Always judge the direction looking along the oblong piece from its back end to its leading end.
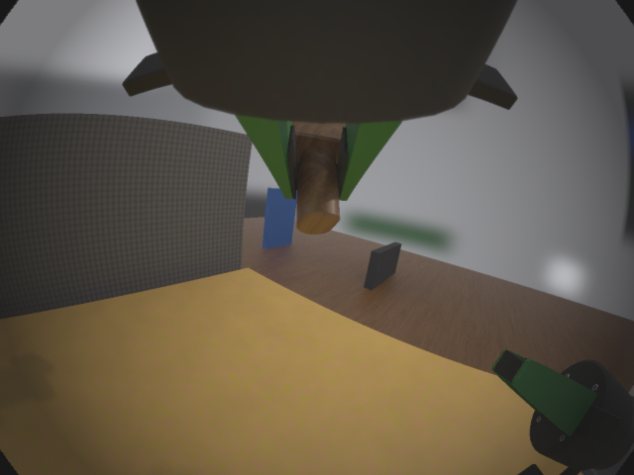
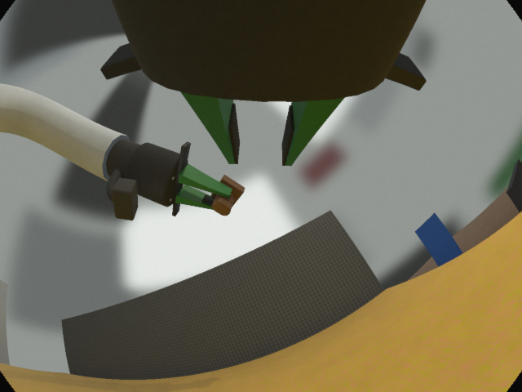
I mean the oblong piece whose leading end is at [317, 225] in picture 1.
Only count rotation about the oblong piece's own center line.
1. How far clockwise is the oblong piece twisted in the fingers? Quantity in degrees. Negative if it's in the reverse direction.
-14.9
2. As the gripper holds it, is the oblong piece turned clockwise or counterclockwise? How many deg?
Counterclockwise, 14.9 degrees
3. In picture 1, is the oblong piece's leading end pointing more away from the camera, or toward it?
Toward
